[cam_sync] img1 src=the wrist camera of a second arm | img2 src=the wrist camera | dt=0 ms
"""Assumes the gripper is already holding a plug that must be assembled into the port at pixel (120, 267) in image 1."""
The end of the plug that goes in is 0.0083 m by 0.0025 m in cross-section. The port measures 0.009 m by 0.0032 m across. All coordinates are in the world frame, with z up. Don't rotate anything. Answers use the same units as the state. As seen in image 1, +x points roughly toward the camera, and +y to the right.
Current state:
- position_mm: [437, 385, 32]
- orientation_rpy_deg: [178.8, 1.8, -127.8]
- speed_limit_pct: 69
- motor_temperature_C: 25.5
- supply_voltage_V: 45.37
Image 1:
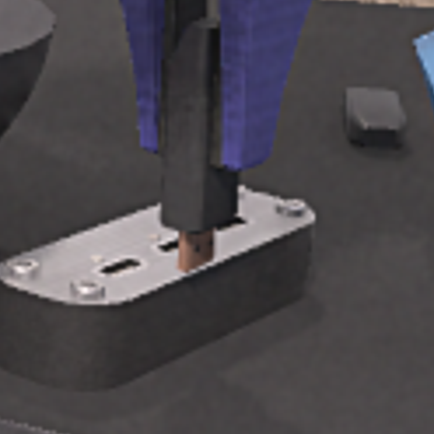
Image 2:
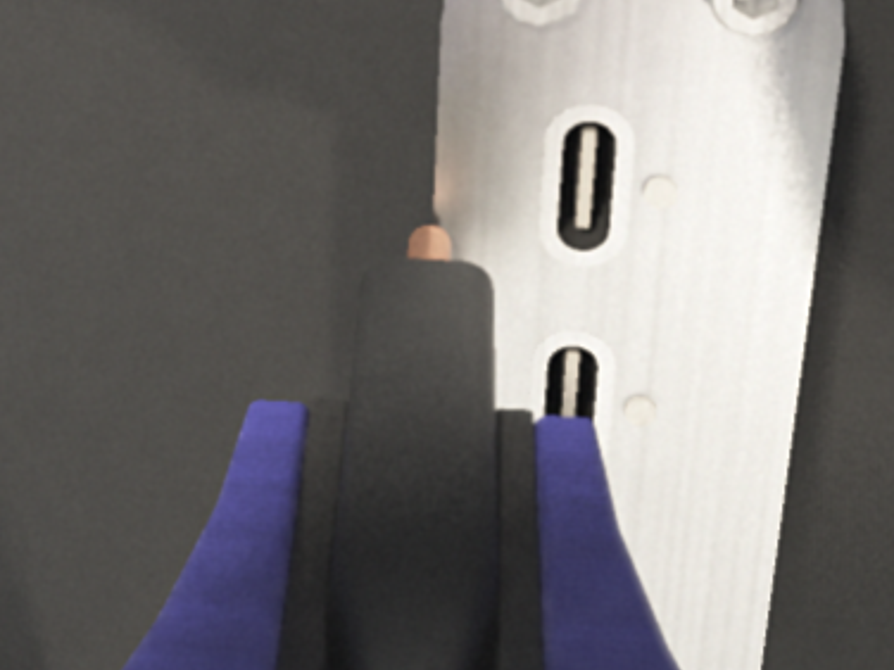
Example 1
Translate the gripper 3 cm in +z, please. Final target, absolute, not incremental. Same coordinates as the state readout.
[437, 385, 62]

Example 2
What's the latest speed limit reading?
69%
